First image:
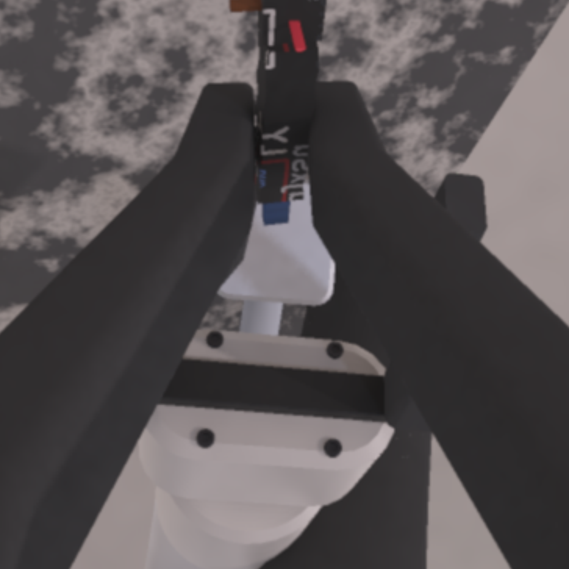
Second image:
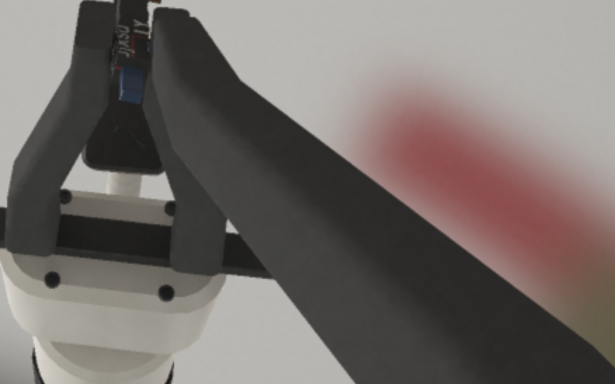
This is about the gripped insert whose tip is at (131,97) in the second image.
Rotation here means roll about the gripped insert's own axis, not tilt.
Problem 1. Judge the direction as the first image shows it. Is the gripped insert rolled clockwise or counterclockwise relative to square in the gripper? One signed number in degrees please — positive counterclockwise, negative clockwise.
8
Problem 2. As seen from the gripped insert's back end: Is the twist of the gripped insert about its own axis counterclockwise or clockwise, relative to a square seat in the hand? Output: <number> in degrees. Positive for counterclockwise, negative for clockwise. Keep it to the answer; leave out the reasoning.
8
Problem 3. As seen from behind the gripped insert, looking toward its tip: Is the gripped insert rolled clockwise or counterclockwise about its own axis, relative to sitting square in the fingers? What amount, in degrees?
8° counterclockwise
